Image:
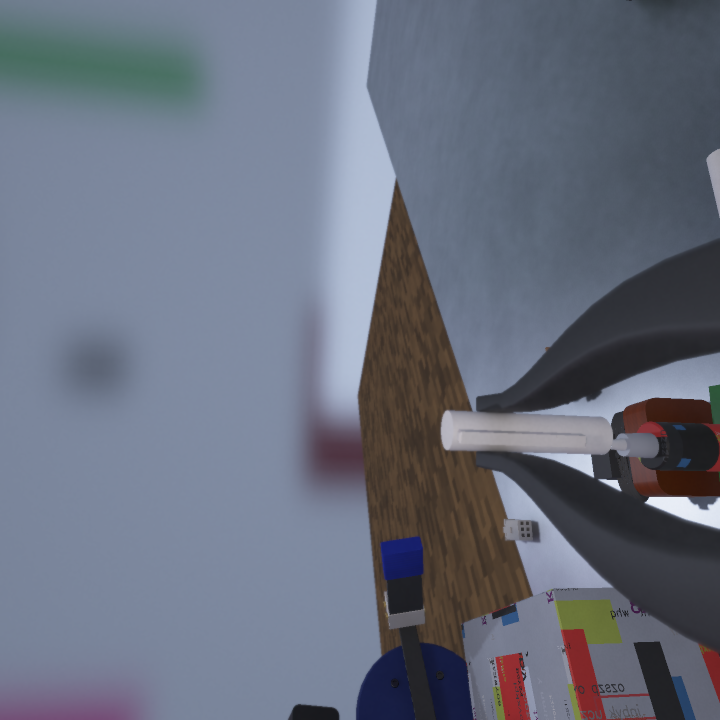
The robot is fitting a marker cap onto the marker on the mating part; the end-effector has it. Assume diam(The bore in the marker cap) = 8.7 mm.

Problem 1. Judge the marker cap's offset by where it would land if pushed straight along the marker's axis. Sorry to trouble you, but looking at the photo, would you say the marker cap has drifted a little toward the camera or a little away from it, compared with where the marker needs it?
toward
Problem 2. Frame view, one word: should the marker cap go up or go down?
down
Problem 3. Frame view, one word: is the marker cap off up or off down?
up
